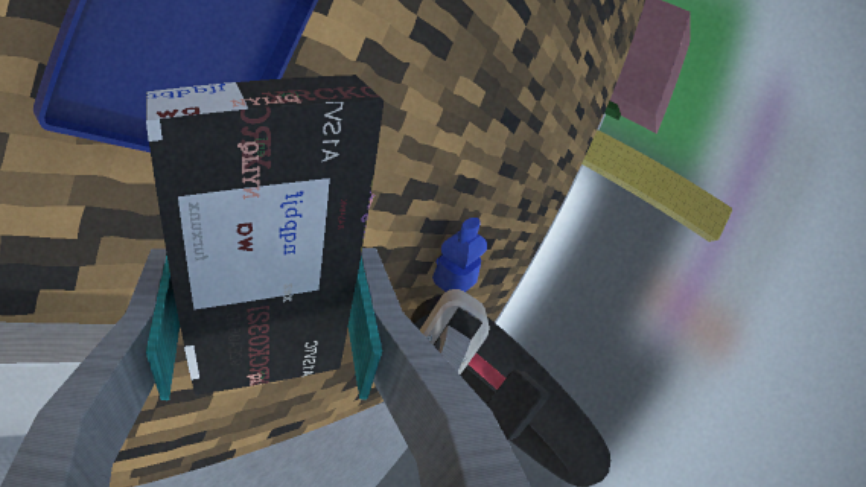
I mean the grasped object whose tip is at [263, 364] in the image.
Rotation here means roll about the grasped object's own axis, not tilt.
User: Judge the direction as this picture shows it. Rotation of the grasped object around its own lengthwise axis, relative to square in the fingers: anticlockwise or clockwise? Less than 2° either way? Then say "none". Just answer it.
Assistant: anticlockwise

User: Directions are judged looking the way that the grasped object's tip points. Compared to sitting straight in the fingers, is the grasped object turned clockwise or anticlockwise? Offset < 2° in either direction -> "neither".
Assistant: anticlockwise

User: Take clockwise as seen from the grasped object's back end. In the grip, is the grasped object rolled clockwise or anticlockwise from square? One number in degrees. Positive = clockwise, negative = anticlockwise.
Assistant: -12
